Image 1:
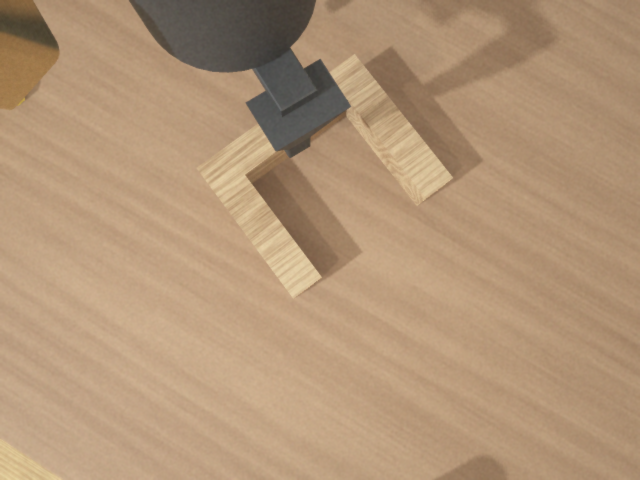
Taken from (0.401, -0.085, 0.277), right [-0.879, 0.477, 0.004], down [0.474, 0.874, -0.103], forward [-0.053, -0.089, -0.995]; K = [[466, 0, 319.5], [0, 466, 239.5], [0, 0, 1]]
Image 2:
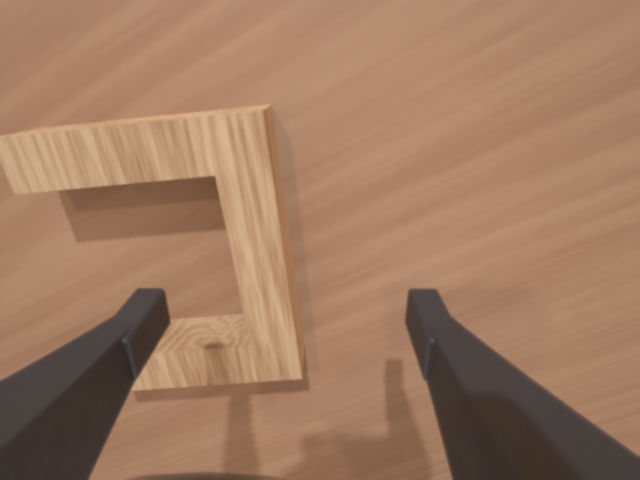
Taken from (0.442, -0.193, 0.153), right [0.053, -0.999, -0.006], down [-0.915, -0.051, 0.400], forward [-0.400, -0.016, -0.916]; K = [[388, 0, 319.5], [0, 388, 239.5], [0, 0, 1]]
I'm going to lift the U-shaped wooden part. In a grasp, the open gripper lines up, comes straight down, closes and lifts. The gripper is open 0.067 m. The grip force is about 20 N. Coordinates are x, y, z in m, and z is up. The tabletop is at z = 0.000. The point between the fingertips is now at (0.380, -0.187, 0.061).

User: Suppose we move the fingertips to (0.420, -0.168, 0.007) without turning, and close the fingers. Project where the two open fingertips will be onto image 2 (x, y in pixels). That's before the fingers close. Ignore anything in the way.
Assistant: (160, 130) and (342, 129)

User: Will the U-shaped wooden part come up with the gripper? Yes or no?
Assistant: No
